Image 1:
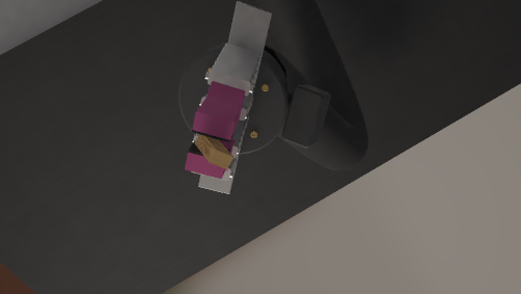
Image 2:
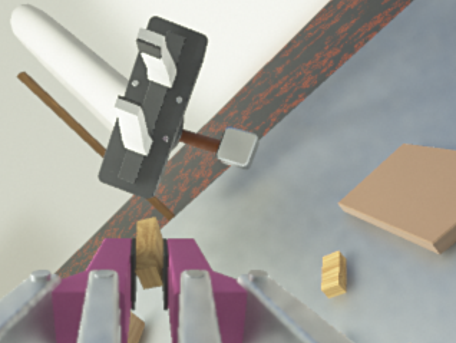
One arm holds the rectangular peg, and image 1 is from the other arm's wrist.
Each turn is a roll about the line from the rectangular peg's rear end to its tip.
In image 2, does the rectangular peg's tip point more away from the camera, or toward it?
away

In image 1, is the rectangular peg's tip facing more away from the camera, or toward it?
toward

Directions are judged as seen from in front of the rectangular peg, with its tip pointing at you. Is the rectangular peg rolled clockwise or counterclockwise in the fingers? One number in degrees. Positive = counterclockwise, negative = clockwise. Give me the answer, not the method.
-16
